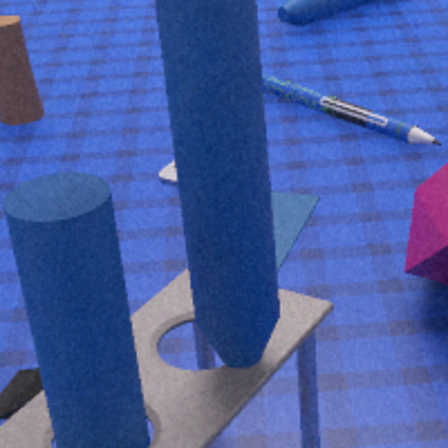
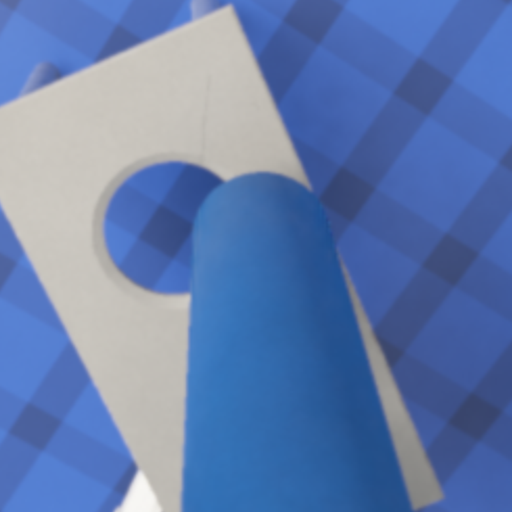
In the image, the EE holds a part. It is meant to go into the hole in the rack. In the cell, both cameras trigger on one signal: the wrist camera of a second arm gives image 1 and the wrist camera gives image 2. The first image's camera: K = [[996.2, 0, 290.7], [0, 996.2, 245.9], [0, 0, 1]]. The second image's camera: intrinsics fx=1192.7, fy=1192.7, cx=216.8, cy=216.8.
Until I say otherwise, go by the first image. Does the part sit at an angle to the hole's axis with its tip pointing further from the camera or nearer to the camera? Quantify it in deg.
1° nearer
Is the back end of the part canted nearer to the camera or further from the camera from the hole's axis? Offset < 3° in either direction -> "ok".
ok
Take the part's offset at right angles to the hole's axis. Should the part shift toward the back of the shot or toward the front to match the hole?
Toward the back
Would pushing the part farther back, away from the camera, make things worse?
No
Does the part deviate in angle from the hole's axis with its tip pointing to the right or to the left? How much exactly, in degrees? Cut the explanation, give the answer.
0°
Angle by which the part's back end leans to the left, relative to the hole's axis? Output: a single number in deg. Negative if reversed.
0
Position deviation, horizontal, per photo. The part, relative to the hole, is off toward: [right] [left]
Right
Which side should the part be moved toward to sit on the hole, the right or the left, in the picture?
left
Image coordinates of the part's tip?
(241, 356)
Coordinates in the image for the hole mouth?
(201, 339)
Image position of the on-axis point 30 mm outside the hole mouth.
(188, 229)
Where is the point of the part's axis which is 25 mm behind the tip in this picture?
(232, 263)
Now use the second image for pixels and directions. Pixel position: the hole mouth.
(174, 232)
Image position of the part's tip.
(258, 212)
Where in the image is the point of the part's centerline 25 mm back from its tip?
(265, 272)
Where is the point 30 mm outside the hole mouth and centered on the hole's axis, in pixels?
(173, 311)
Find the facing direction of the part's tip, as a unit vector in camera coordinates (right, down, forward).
[-0.01, -0.31, 0.95]
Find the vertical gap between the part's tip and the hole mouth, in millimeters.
0.3
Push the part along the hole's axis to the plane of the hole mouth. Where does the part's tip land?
(258, 211)
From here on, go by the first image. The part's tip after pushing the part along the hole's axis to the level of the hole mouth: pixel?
(242, 357)
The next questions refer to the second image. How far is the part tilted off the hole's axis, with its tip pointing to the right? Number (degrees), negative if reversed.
1
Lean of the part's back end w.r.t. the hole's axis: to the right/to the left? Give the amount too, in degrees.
1° left
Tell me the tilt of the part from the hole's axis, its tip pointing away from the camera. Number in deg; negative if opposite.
0
